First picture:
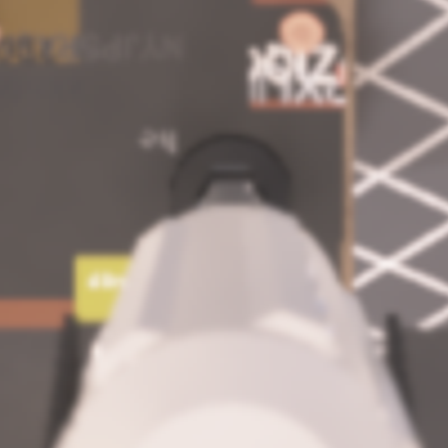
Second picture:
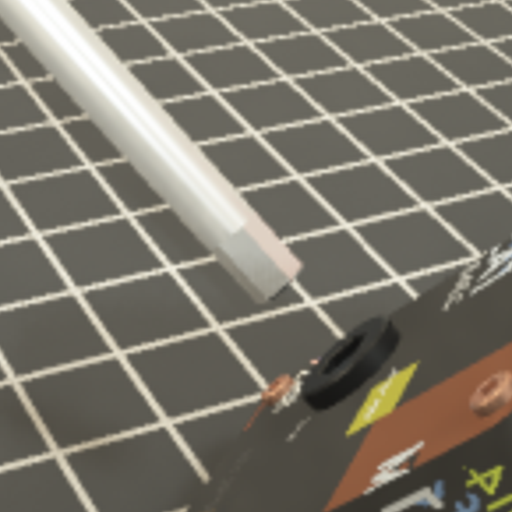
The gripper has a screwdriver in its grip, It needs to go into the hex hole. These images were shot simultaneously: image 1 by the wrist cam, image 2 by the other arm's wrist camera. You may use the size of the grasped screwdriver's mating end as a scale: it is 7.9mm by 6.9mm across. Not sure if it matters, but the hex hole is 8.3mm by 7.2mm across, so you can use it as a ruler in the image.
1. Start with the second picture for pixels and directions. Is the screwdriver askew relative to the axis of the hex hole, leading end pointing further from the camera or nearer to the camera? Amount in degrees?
0°
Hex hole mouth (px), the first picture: (231, 197)
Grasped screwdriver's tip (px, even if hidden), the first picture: (231, 209)
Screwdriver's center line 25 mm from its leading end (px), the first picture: (231, 234)
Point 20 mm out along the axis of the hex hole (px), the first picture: (231, 215)
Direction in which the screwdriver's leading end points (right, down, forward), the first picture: [0.00, -0.04, 1.00]
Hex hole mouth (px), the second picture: (341, 354)
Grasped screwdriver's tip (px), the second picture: (281, 286)
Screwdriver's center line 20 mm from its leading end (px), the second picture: (180, 174)
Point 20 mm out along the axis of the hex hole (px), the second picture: (242, 243)
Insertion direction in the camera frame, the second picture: [0.66, 0.74, 0.07]
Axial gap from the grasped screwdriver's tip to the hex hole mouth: 12.2 mm
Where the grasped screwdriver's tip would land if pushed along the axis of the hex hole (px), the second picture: (342, 353)
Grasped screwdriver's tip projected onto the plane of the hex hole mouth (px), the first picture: (231, 198)
